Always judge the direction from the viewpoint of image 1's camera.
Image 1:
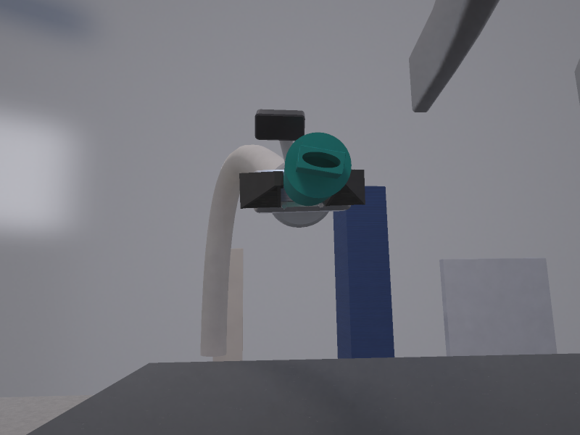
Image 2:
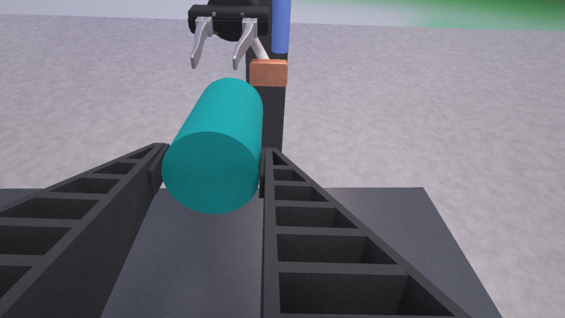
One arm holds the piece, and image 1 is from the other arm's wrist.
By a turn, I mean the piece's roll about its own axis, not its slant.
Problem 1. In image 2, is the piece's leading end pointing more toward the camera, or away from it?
away

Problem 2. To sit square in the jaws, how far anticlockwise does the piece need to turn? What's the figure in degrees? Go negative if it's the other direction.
11

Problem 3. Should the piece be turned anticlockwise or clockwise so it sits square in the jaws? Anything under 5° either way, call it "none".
anticlockwise
